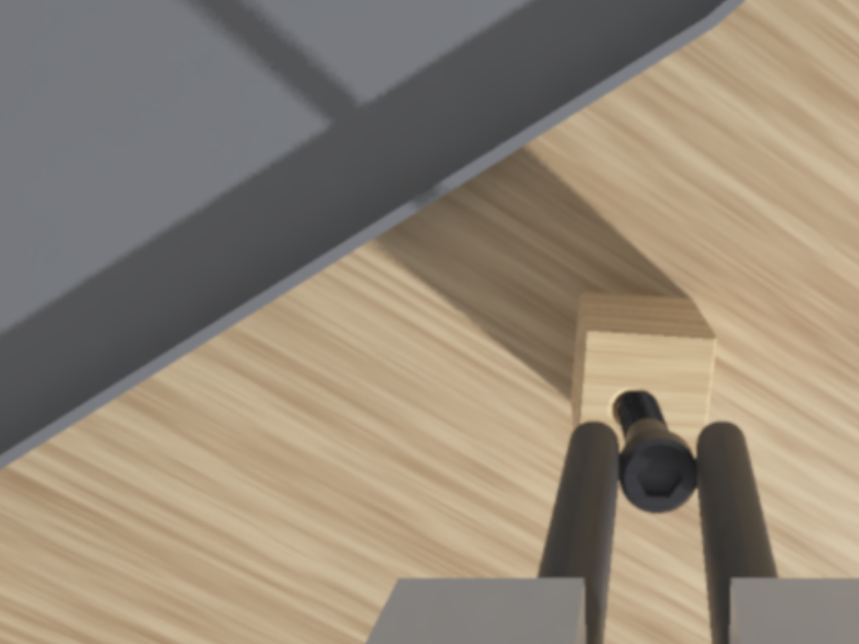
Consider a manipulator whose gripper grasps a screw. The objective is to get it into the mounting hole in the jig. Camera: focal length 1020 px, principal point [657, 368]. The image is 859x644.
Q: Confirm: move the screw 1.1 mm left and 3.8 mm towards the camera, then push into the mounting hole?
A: No. That move goes the wrong way. Move the screw 1.1 mm left and 3.8 mm away from the camera. Then slide it straight in.
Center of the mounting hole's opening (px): [632, 410]
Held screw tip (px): [638, 408]
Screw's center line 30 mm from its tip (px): [654, 462]
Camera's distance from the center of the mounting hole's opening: 20.3 cm
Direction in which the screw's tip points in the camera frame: [-0.11, -0.25, 0.96]
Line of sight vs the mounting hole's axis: 19°
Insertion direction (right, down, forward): [-0.11, -0.28, 0.95]
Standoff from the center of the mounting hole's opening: 10.4 mm
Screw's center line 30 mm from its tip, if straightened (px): [654, 468]
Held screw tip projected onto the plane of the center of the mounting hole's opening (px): [633, 391]
